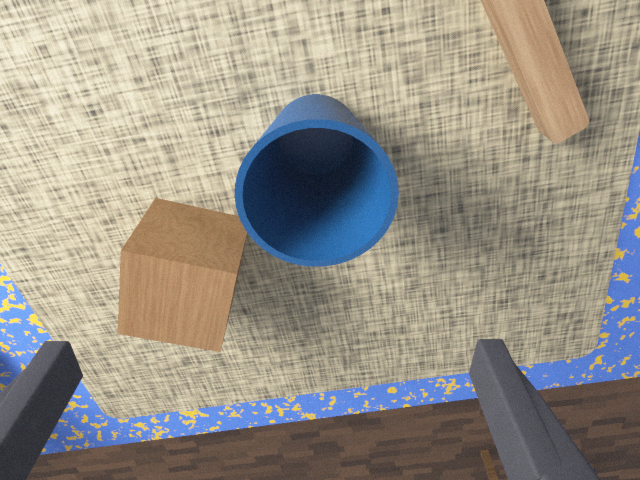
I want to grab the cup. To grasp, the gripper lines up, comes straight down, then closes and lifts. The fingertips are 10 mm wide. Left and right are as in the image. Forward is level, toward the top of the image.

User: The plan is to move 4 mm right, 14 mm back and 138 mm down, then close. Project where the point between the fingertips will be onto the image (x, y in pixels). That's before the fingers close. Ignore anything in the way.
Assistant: [303, 180]

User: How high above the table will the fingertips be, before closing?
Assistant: 40 mm

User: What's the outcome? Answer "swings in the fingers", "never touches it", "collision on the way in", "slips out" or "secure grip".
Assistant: secure grip
